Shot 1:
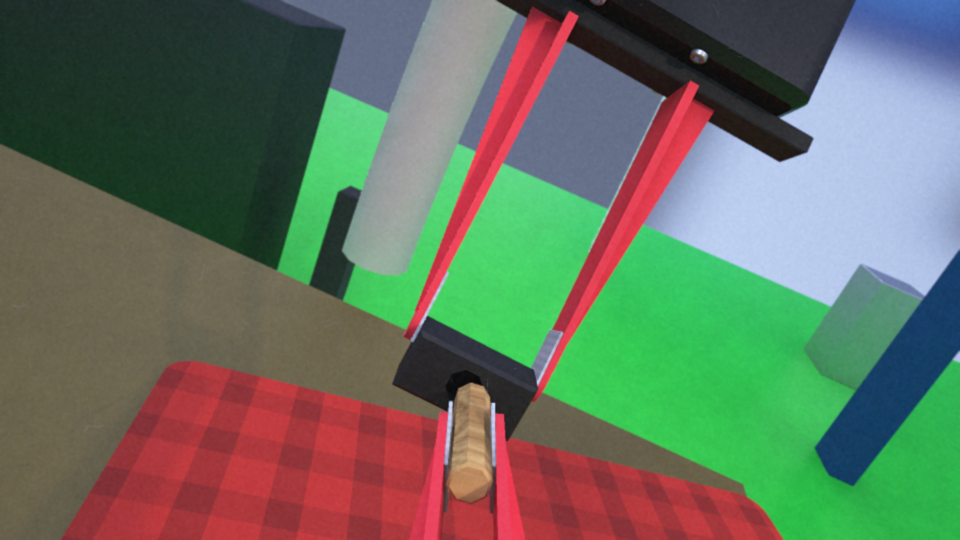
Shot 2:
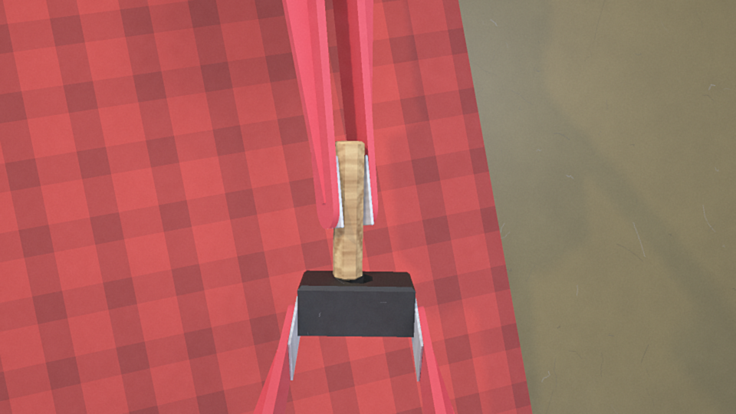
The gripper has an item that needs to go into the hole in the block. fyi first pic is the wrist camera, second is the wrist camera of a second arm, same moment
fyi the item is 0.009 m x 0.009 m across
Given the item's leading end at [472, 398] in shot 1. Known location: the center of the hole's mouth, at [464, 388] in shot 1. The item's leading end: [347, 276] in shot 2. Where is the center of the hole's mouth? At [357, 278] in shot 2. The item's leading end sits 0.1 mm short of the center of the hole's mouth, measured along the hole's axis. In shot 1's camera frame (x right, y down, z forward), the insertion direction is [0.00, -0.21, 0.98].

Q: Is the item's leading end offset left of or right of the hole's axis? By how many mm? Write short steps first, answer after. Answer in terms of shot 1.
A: Tip at [472, 398], hole at [464, 388]
Gap along the axis ≈ 0.1 mm
Pushed straight in, it lands at [472, 398]
Its miss has a component of 8.4 px right
Scale that way ≈ 3.65 px/mm
Offset = 8.4 / 3.65 = 2.3 mm
Answer: 2.3 mm right
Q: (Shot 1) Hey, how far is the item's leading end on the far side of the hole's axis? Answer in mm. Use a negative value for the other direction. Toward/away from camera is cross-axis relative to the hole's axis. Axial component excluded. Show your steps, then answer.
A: Shot 1: tip at [472, 398], hole at [464, 388]
Shot 2: tip at [347, 276], hole at [357, 278]
Let g be the gap along the axis, d the offset away from shot 1's camera, and s the offset to the right in shot 1
s ≈ 2.3 mm
In shot 1 it looks 2.7 mm out along the axis: 0.39 g + 0.92 d - 0.02 s = 2.7
In shot 2 it looks 0.7 mm out along the axis: 0.95 g + 0.29 d - 0.14 s = 0.7
Solving: g = 0.2 mm, d = 2.9 mm
Answer: 2.9
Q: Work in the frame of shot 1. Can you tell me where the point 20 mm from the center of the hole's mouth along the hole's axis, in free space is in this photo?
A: [462, 420]
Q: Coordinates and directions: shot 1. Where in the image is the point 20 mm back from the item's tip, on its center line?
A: [471, 432]
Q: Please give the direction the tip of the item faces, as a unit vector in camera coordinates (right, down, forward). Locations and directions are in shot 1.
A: [0.00, -0.21, 0.98]
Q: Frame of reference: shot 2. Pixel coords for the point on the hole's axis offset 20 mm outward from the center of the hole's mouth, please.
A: [358, 217]
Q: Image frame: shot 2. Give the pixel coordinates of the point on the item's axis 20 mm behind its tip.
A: [348, 216]
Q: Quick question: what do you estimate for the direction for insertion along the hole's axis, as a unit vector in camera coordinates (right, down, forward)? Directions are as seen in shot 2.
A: [-0.02, 0.98, 0.18]
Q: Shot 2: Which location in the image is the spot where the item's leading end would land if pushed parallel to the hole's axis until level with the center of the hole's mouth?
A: [347, 276]
